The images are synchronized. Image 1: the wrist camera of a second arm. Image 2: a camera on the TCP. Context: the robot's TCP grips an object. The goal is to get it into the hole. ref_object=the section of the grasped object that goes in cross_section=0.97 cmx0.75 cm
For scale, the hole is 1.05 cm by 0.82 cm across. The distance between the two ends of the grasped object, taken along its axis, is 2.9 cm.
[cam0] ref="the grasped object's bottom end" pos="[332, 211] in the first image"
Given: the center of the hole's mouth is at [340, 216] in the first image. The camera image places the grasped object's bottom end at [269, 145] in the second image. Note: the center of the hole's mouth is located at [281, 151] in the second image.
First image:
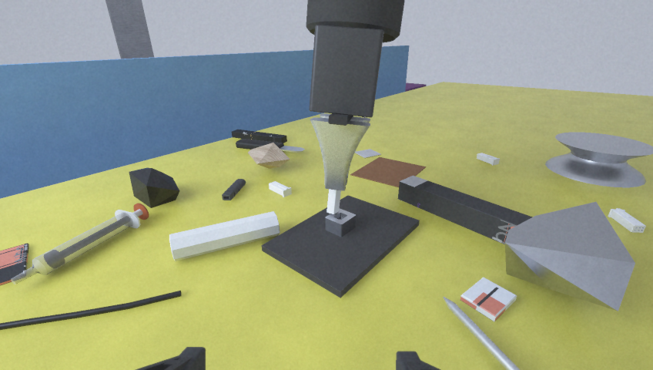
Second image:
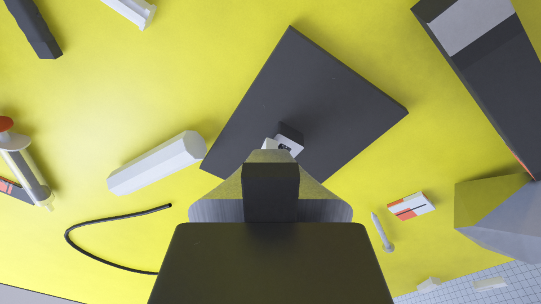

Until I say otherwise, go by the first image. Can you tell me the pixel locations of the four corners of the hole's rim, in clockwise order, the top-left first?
[333, 217], [340, 212], [347, 215], [340, 220]

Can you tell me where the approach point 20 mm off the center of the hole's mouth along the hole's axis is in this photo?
[340, 195]

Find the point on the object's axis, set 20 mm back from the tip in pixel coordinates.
[335, 190]

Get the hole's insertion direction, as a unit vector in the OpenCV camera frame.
[0.01, 0.91, 0.42]

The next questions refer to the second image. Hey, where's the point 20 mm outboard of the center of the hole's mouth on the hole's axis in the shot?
[279, 175]

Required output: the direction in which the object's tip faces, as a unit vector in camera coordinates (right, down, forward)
[0.00, -0.56, 0.83]

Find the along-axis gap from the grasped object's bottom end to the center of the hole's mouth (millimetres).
1.0 mm

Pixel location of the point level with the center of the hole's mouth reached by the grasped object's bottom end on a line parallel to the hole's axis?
[269, 144]

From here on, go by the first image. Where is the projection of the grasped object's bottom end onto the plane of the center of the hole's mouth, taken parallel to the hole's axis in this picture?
[332, 212]

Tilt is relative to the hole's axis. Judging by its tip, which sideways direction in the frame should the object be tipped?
Right

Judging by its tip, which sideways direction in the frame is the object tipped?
Left

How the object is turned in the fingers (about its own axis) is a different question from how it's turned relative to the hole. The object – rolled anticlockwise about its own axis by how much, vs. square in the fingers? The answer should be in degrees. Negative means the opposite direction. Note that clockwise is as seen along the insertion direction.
-22.5

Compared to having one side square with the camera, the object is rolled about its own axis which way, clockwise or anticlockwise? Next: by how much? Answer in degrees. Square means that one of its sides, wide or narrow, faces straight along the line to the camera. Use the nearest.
Can't tell exactly from this view: somewhere between 34.0° clockwise and 7.0° anticlockwise. I'd look again from closer, or from another side.

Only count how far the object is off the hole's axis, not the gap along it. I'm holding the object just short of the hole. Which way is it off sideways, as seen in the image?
Left.

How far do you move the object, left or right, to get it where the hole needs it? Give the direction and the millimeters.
6.9 mm right

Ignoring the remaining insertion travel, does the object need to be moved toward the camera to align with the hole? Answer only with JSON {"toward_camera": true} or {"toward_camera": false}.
{"toward_camera": true}

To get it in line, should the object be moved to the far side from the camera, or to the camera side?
To the camera side, 5.8 mm.

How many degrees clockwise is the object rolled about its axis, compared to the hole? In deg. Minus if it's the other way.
-9.8

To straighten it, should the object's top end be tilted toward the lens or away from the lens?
Toward the lens, 7.8 degrees.

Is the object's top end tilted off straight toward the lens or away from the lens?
Away from the lens, 7.8 degrees.

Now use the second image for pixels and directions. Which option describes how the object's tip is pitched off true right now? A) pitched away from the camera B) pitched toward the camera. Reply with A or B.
A

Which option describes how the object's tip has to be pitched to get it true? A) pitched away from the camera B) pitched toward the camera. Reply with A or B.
B

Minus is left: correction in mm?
7.8 mm

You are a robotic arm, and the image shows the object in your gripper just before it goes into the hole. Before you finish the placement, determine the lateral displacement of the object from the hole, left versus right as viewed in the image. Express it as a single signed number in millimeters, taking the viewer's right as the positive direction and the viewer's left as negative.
-7.8 mm
